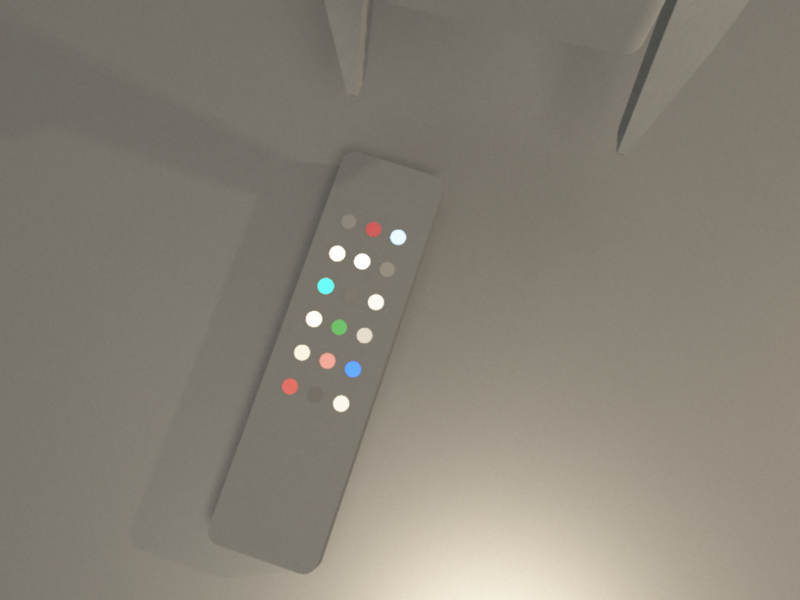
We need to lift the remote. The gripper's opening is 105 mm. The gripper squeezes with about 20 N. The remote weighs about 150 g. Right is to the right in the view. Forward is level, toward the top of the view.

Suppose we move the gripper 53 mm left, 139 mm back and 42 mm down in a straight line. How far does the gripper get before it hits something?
All the way
